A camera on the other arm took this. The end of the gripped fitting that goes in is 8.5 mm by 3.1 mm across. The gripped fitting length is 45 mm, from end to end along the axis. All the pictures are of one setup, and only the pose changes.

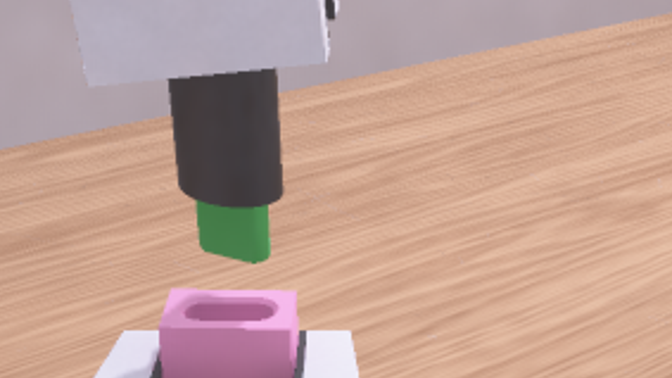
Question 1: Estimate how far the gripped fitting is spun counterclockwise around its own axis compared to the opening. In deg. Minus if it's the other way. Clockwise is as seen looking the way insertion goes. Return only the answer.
-24
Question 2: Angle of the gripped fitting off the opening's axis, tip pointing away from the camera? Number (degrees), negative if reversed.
5
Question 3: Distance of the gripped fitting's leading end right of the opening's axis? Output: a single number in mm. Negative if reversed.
0.9
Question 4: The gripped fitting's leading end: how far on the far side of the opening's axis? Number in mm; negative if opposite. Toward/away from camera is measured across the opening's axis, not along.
4.4

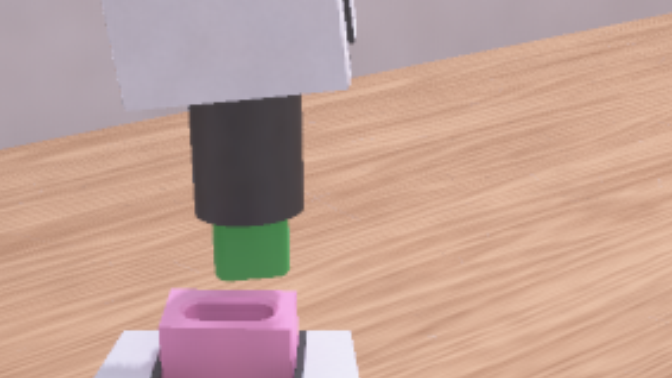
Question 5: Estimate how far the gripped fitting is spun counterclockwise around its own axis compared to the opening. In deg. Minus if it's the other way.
12
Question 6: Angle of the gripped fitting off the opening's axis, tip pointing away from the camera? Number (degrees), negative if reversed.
1
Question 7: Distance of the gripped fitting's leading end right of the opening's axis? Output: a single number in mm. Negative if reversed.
2.8
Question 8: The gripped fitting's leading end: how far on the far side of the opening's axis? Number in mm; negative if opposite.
7.6

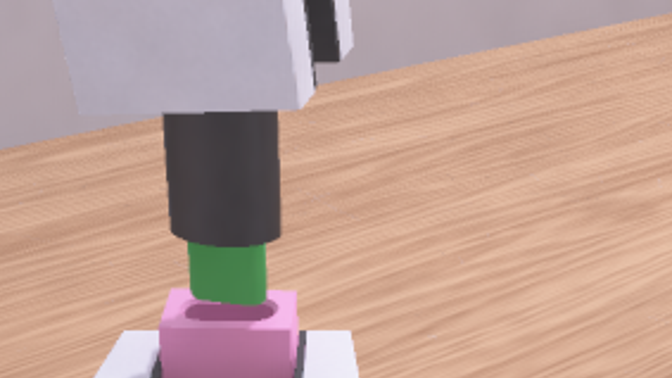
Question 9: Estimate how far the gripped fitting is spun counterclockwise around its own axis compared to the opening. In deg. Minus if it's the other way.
-12
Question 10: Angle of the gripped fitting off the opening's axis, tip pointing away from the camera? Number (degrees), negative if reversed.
0
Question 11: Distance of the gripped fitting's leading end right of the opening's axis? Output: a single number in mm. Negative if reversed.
0.1
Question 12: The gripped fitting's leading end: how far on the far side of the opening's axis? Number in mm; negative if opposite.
0.4

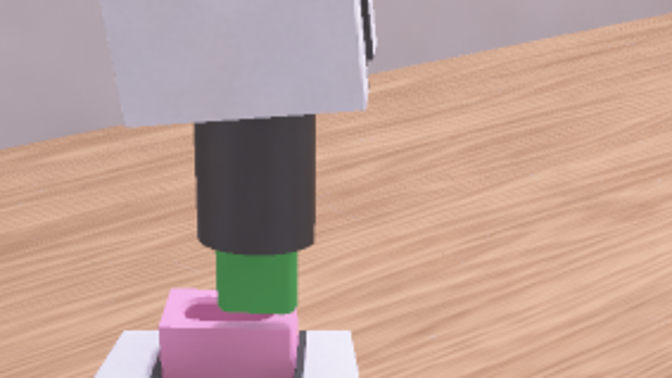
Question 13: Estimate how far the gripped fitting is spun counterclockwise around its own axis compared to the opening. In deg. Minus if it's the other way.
-1
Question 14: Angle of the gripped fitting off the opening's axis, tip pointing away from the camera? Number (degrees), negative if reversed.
-1
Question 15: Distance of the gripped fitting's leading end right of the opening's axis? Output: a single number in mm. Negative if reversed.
3.0
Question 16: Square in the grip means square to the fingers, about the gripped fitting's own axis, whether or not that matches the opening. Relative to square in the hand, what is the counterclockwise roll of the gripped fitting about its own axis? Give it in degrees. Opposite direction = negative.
0
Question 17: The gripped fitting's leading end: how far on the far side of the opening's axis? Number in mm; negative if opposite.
-3.3

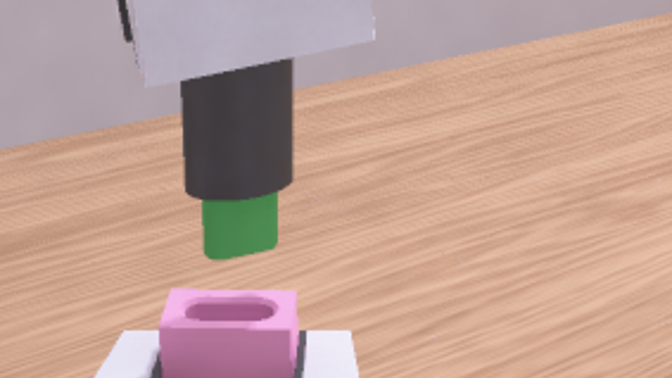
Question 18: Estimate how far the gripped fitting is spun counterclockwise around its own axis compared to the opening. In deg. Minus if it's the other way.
30
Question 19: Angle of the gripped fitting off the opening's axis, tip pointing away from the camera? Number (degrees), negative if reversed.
1
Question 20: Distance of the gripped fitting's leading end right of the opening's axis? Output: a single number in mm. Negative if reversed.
1.6
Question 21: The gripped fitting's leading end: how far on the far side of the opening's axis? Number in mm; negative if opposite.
4.1

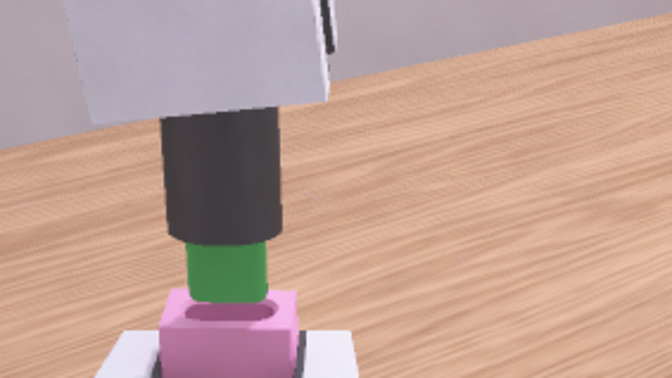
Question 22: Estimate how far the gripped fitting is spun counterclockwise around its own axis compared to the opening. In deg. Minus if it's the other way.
0
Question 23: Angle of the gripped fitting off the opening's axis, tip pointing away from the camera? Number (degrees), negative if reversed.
0
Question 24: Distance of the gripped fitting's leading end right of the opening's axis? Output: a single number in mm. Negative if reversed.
0.0
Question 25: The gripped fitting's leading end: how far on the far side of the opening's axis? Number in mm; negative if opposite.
0.0

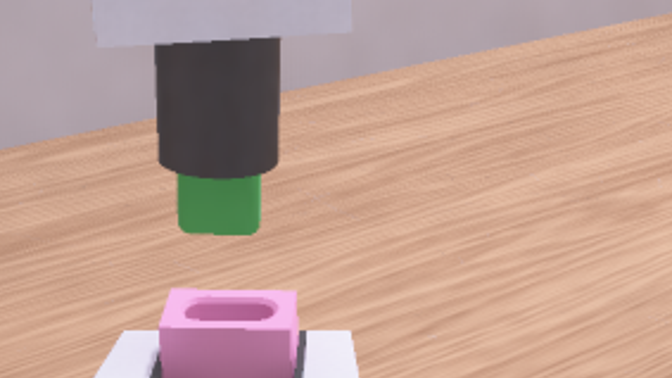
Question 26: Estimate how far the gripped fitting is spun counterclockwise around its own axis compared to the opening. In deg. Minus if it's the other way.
3
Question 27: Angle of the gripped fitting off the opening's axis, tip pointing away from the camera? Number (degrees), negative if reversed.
5
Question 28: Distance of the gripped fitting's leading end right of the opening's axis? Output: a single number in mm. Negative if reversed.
-0.6
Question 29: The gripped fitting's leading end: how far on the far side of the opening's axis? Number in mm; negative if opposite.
-1.4

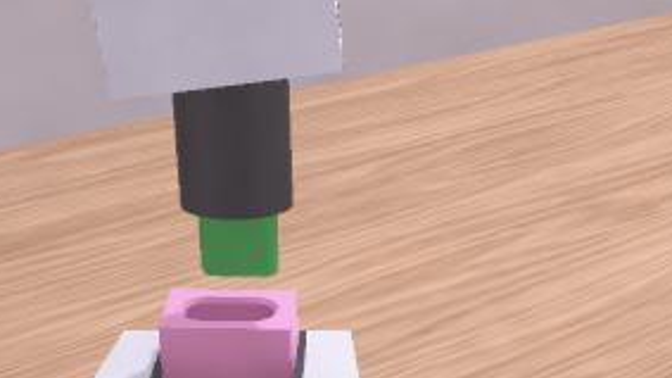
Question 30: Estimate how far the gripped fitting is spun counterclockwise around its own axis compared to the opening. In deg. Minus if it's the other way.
-1
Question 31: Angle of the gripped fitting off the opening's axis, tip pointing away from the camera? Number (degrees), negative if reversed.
0
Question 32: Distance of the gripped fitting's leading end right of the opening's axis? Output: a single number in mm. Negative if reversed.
1.4
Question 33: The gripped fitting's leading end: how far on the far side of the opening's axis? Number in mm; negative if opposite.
3.1
